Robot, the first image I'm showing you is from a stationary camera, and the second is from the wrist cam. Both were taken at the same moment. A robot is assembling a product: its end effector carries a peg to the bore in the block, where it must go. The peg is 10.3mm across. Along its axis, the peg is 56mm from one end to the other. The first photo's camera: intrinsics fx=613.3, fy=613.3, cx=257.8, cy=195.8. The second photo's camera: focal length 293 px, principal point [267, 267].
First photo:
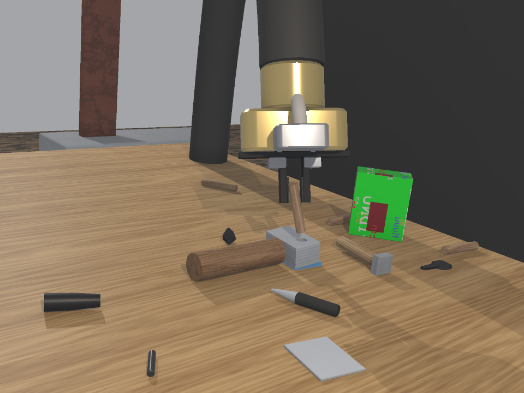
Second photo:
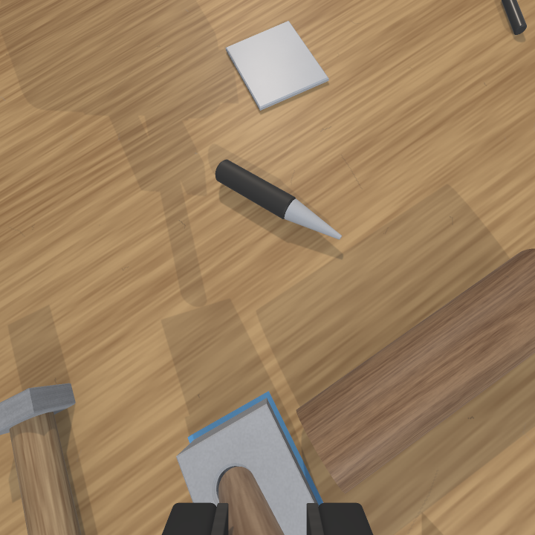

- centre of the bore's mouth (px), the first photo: [301, 239]
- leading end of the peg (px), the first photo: [300, 231]
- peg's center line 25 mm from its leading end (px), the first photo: [297, 210]
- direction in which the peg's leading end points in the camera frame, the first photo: [0.17, 0.91, 0.39]
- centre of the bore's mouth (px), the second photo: [234, 488]
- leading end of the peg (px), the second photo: [237, 489]
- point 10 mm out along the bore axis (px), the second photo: [230, 502]
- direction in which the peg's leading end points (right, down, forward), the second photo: [-0.19, 0.37, 0.91]
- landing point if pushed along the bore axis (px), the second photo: [240, 476]
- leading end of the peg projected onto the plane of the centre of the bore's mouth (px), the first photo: [300, 240]
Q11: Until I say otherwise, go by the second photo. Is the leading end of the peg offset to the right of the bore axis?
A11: yes
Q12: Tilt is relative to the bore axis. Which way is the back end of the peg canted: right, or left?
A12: It's canted right.
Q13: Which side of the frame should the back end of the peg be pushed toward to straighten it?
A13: Left
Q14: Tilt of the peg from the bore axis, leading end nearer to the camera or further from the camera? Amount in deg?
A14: 6° further
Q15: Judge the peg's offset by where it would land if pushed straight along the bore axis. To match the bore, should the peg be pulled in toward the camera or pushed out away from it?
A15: Pushed out
